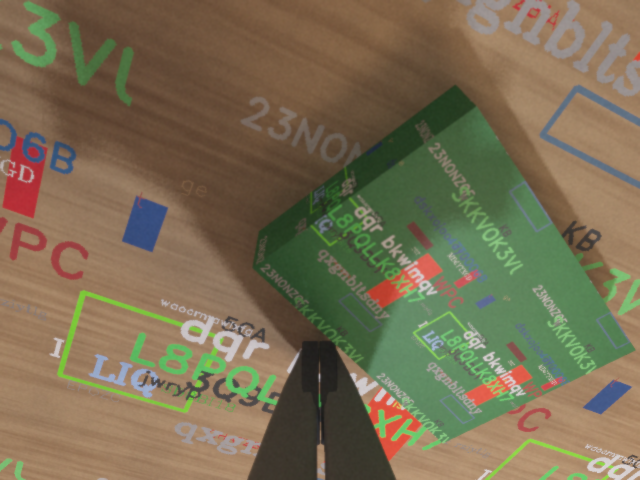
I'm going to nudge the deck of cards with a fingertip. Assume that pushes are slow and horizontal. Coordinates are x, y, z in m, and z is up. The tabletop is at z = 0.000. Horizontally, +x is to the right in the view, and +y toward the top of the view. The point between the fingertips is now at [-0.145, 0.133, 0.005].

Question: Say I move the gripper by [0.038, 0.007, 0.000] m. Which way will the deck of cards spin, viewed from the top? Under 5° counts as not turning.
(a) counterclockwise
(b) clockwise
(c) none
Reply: a
